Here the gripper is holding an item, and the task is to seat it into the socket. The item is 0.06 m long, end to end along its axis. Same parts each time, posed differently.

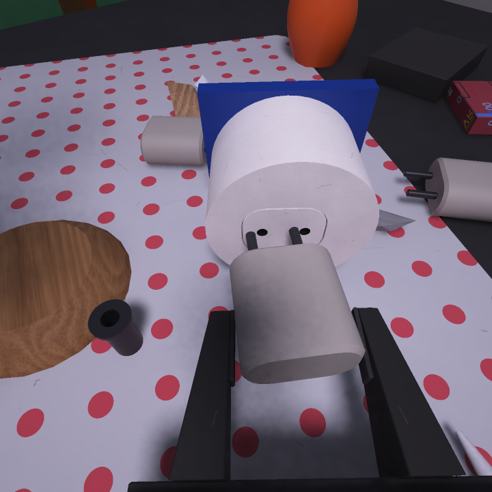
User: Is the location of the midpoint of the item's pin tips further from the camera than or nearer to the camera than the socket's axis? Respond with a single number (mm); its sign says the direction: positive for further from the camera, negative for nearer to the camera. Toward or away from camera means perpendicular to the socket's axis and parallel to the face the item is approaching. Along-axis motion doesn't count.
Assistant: -3
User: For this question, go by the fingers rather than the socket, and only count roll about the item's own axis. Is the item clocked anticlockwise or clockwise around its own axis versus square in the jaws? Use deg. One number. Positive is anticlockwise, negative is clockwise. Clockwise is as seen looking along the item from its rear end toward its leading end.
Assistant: 0

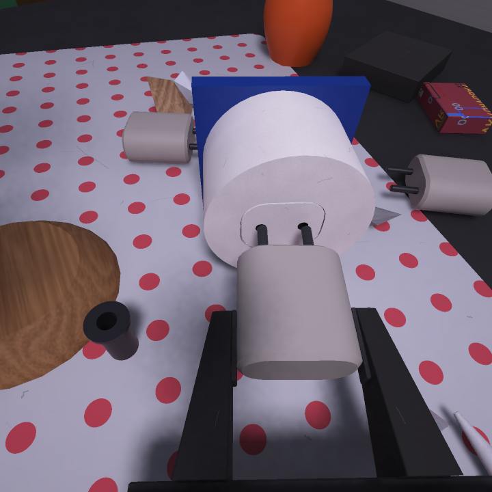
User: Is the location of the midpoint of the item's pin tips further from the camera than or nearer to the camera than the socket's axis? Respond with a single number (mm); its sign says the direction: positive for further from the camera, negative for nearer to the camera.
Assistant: -3
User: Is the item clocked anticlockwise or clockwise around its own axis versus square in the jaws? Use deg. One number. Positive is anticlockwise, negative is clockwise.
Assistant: -3

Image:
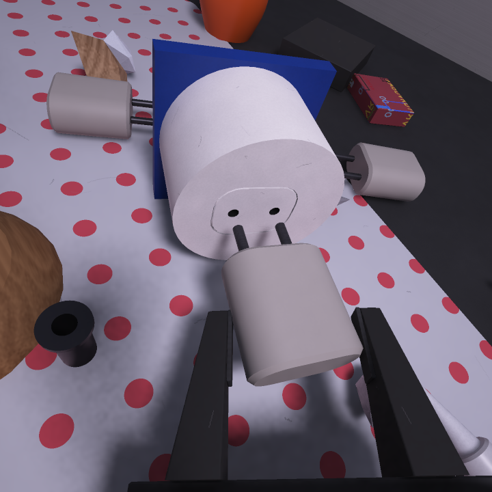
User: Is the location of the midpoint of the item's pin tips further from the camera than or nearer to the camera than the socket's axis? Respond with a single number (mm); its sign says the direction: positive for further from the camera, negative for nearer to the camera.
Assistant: 0
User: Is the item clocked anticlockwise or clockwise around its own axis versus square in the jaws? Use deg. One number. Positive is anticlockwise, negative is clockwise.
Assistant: -15

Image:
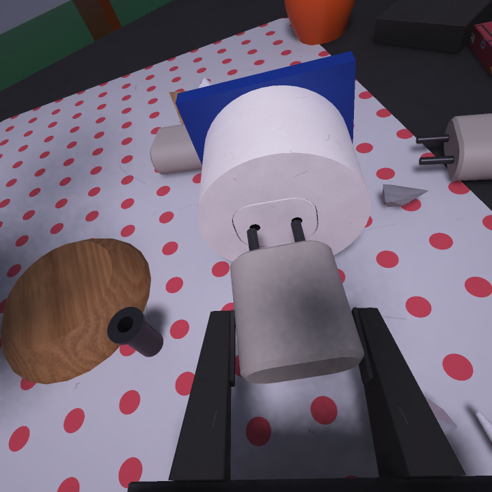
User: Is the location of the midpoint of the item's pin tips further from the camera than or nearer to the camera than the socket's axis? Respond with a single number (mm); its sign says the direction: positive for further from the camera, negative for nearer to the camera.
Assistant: -5
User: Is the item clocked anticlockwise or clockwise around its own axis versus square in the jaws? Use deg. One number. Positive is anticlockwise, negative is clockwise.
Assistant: 8

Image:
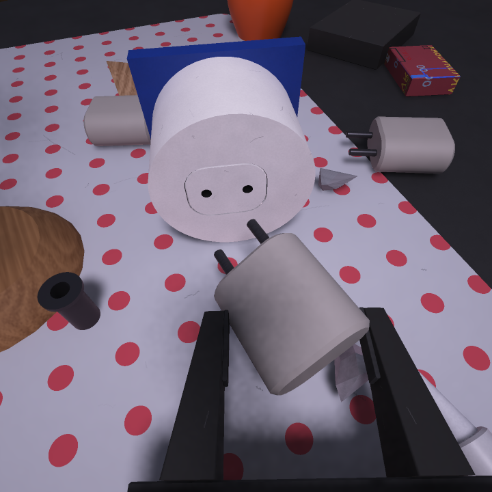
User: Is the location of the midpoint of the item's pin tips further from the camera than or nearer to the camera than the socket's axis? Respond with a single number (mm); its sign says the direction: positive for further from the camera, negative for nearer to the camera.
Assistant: 3
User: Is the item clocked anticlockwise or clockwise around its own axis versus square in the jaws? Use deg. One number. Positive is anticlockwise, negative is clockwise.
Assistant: 30

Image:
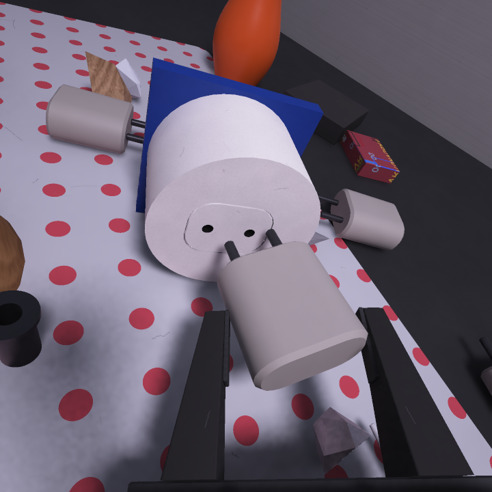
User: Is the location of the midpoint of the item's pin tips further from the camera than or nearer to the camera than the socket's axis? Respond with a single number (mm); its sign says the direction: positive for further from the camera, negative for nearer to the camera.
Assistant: 4
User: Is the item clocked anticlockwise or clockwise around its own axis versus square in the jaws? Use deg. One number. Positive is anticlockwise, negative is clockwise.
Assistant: 1

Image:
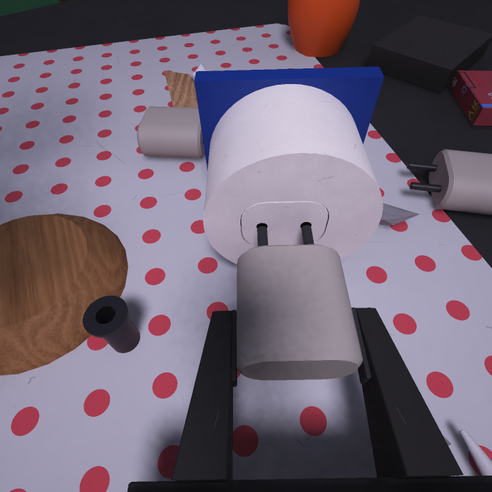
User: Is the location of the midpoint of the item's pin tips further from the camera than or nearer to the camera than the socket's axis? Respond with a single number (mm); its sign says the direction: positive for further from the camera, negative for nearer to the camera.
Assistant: 0
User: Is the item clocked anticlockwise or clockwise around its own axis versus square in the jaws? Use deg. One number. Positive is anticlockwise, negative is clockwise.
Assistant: 0

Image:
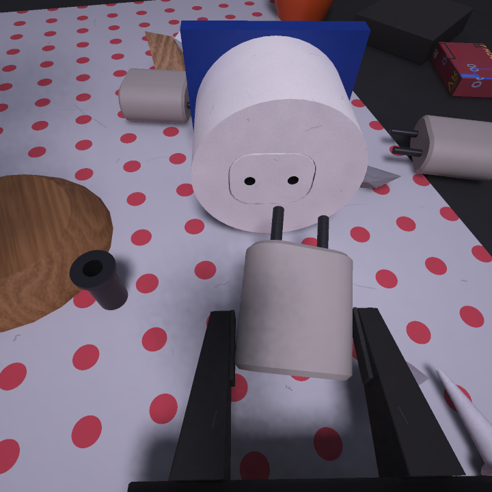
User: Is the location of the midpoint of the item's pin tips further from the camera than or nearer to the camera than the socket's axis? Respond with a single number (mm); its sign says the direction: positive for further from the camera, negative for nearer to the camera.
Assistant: 0
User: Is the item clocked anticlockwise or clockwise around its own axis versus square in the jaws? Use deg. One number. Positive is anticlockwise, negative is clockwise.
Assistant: -15
